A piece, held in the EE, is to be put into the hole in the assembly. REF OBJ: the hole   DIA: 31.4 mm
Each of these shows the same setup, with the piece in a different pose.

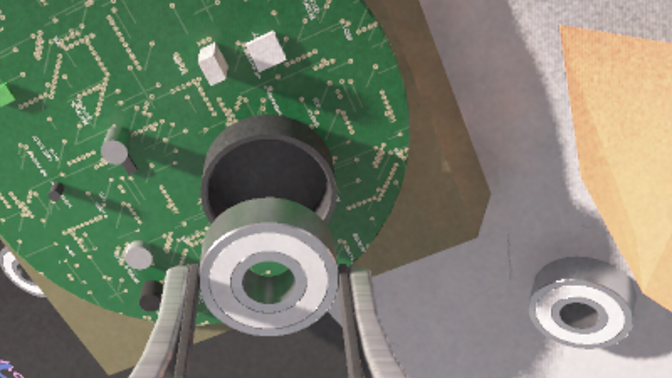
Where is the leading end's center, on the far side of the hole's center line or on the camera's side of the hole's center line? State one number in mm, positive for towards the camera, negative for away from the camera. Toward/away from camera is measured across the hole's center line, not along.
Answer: 0

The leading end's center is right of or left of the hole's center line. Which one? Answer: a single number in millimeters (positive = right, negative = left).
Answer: 0

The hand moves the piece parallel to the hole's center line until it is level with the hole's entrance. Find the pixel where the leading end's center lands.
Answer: [268, 195]

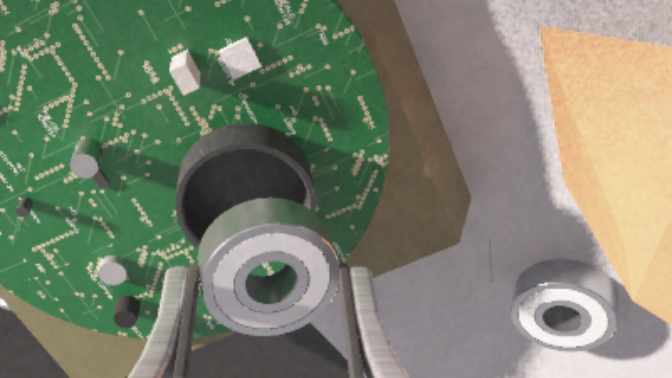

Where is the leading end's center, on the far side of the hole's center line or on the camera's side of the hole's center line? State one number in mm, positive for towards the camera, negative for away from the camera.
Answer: -1

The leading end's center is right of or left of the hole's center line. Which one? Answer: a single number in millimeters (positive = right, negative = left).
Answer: +4

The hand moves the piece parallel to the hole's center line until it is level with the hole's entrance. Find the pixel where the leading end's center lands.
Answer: [261, 209]

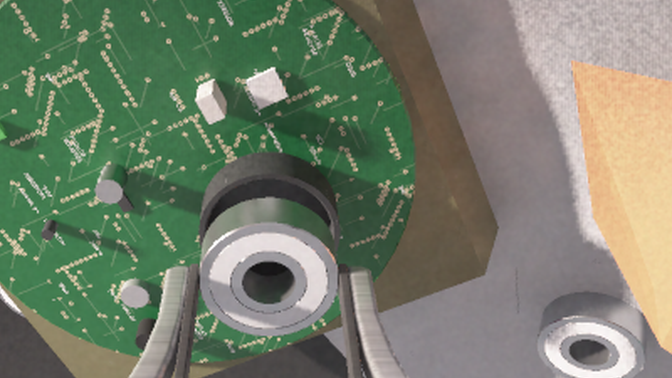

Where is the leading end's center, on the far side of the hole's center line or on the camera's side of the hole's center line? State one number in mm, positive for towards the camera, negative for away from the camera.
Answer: +5

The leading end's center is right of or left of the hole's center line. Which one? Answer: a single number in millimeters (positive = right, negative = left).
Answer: 0

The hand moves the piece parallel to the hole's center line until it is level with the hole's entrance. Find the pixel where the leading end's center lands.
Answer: [268, 220]

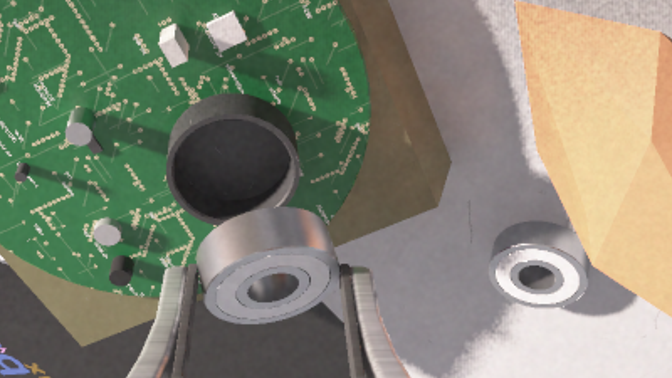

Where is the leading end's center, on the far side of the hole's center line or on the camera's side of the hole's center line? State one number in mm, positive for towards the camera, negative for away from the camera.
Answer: +1

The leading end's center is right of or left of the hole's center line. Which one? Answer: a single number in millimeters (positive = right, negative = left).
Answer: +7

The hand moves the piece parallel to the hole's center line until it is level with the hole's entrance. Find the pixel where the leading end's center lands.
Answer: [258, 168]

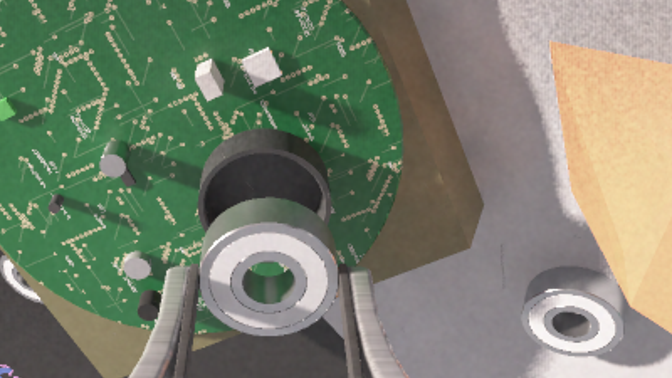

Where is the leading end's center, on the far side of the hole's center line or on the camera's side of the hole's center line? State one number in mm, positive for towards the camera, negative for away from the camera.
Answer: +5

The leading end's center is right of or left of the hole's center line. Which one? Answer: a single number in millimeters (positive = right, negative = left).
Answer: +1

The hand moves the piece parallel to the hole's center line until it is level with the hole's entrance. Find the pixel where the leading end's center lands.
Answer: [268, 193]

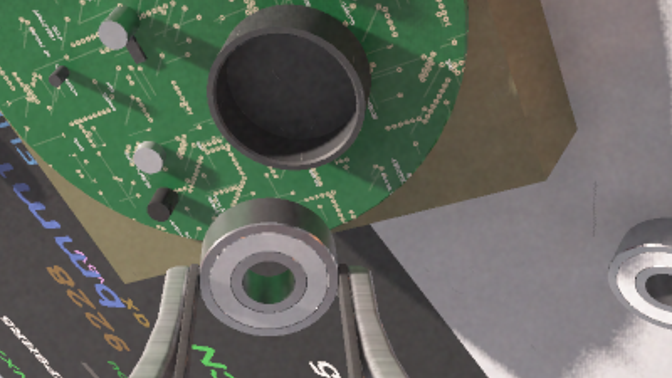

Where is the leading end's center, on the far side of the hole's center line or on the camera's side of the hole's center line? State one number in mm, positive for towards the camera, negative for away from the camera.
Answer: -30

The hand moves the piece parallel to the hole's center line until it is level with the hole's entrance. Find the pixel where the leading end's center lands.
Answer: [281, 216]
